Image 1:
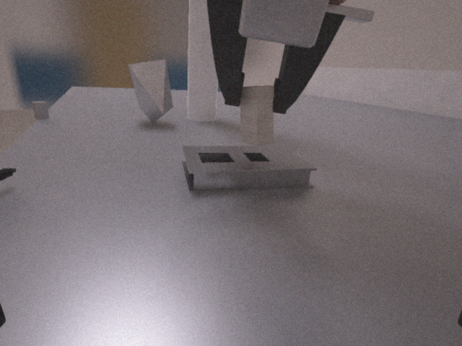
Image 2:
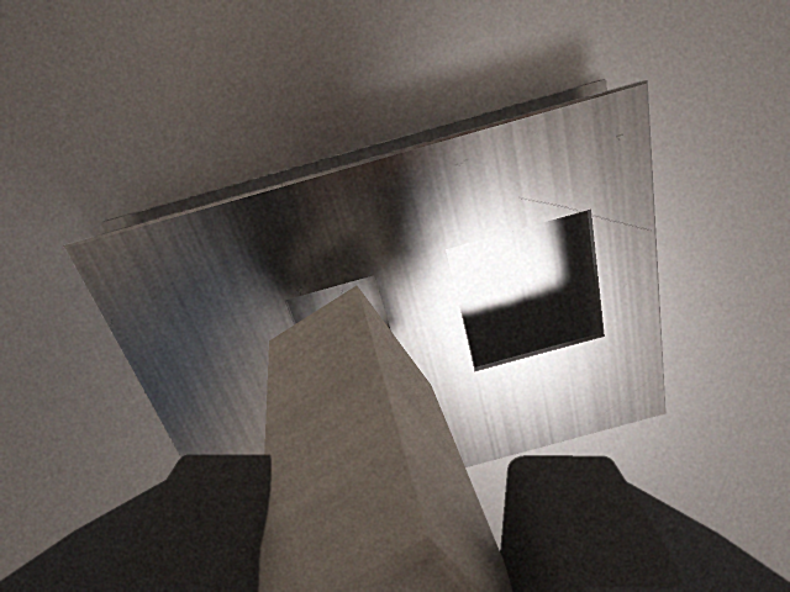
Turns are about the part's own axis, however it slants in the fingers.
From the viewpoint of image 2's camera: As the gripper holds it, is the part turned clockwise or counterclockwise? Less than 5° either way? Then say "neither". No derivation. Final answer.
counterclockwise

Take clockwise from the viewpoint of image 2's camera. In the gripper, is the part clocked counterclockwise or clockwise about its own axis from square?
counterclockwise
